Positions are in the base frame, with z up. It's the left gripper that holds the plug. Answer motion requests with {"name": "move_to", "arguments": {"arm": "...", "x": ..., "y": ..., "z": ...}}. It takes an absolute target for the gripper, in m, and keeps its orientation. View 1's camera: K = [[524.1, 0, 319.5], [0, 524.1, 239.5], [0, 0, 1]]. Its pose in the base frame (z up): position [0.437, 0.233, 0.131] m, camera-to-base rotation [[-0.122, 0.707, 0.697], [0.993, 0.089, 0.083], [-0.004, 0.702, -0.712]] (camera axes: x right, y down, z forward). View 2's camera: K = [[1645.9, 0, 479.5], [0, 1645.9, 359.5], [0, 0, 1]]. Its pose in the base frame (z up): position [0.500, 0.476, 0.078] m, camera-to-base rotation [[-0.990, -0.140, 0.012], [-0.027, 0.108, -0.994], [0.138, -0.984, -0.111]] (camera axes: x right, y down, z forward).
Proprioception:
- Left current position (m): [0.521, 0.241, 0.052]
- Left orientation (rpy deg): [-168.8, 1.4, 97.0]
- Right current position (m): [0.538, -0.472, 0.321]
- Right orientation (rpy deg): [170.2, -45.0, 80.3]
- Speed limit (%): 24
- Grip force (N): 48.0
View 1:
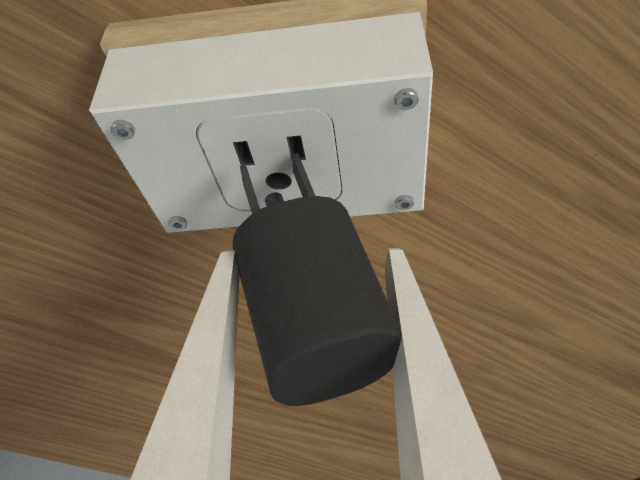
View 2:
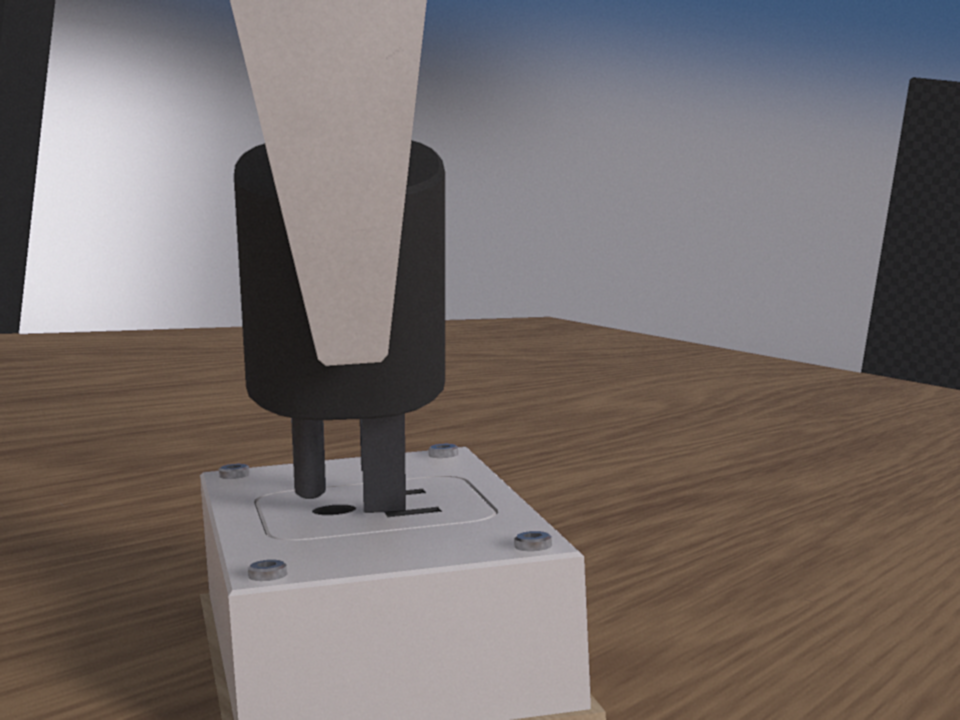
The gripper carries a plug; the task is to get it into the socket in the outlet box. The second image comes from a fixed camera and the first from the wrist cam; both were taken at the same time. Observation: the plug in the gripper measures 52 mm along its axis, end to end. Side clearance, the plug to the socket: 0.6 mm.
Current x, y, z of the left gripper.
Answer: [0.521, 0.241, 0.052]
